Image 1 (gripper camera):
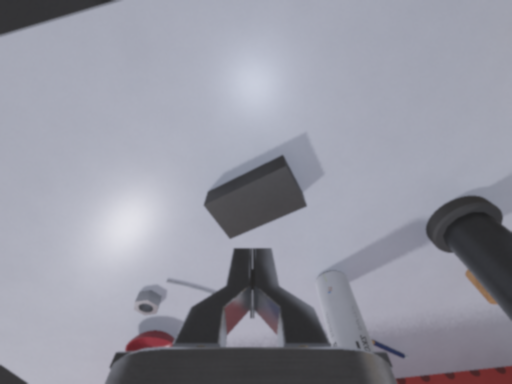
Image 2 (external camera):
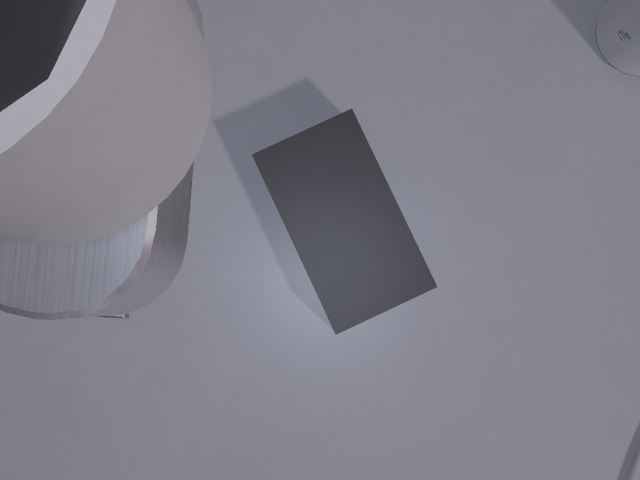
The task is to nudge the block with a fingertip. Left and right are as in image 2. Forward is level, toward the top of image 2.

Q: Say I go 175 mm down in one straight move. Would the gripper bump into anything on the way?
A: No.
